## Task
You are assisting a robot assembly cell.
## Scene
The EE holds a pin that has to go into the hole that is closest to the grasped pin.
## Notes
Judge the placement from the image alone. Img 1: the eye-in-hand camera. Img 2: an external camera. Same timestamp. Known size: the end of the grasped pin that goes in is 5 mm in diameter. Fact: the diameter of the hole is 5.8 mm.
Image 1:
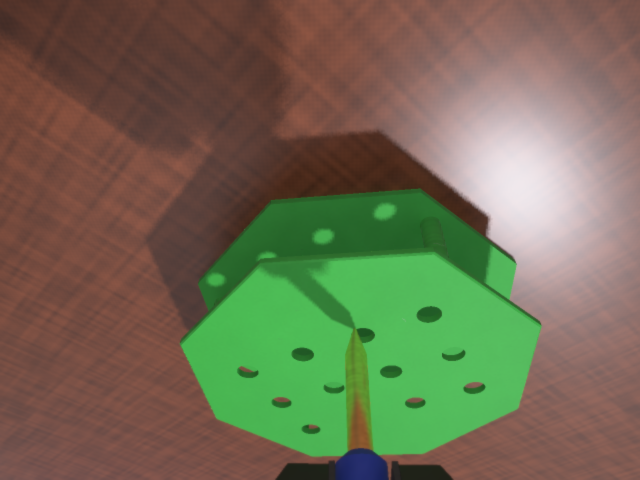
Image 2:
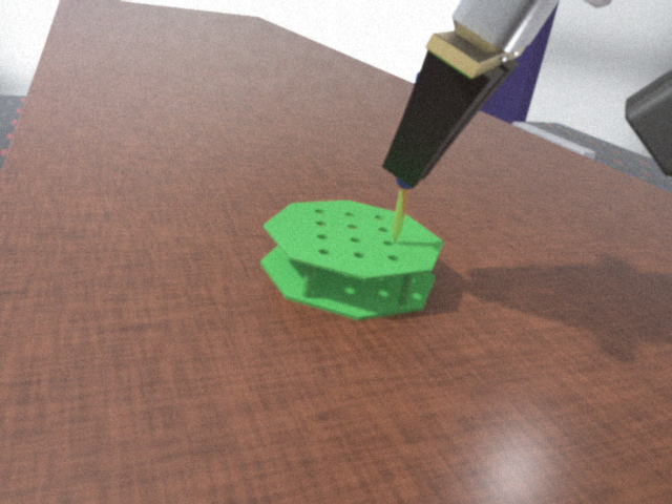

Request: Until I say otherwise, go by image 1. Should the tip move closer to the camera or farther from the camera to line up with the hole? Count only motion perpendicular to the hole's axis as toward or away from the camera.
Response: farther

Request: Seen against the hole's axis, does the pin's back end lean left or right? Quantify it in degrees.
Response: 1° right

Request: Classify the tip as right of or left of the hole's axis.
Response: left

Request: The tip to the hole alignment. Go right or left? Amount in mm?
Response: 1.9 mm right

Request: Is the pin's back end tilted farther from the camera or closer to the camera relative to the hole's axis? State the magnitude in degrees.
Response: 0°

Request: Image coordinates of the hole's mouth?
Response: (362, 335)

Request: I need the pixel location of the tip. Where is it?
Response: (354, 329)

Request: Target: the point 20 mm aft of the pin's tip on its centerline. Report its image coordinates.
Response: (358, 406)

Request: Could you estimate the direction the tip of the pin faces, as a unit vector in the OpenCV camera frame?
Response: [0.02, -0.65, 0.76]

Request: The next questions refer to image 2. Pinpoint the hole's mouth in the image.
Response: (388, 243)

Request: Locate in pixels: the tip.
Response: (394, 243)

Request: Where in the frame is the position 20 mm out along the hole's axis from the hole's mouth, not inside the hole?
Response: (395, 206)

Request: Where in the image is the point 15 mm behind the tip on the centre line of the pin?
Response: (399, 216)

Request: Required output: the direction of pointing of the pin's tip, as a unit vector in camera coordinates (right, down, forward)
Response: [-0.13, 0.89, 0.44]

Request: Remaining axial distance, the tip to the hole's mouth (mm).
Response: 0.2 mm

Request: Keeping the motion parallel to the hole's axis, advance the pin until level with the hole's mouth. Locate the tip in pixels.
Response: (394, 243)

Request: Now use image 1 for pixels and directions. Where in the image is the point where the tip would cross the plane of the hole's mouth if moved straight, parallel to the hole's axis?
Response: (354, 328)
